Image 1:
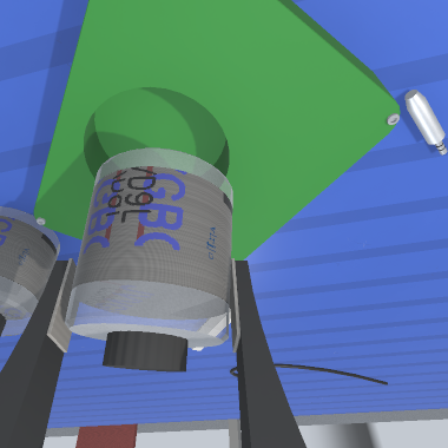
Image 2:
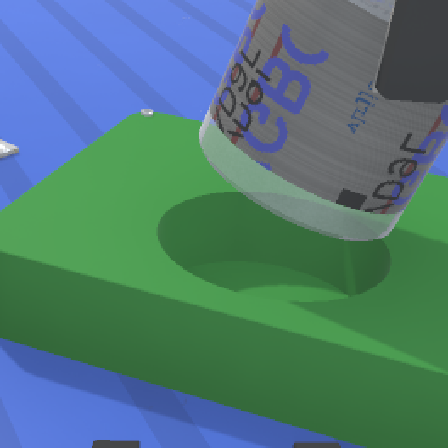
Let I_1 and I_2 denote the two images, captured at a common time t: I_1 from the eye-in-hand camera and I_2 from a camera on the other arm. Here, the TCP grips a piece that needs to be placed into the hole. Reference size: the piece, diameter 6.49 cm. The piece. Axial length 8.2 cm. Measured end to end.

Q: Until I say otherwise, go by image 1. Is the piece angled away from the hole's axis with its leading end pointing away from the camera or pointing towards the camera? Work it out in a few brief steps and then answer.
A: If it were straight, the piece would be seen about 40° from end-on
It's seen about 57° from end-on
Its rear end leans 57 - 40 = 17° away from the camera, so its leading end points towards the camera
Answer: towards
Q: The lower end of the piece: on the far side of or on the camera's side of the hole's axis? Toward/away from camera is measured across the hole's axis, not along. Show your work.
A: Image 1: leading end at (166, 191), hole at (157, 161)
Image 2: leading end at (294, 182), hole at (273, 240)
Let g be the gap along the axis, d the offset away from image 1's camera, and s the offset to the right in image 1
s ≈ 5.7 mm
In image 1 it looks 12.9 mm out along the axis: 0.58 g + 0.81 d - 0.02 s = 12.9
In image 2 it looks 18.0 mm out along the axis: 0.9 g + 0.07 d + 0.43 s = 18.0
Solving: g = 17.0 mm, d = 3.9 mm
Answer: far side
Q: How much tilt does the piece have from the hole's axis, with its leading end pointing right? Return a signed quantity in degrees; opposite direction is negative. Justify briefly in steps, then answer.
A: Leading end at (166, 191)
50 mm back along its center line: (154, 290)
If it were straight, that would be at (157, 275)
The difference has a component of 1.1 px left
At about 2.47 px/mm, that's 1.1 / 2.47 = 0.4 mm
Its rear end leans asin(0.4 / 50) = 0° that way
Answer: 0
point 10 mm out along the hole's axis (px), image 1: (156, 174)
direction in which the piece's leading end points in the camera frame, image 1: [0.06, -0.93, 0.36]
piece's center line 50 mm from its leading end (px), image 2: (378, 22)
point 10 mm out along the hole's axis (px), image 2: (279, 211)
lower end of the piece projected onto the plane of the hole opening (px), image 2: (284, 233)
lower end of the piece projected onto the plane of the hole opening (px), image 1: (168, 169)
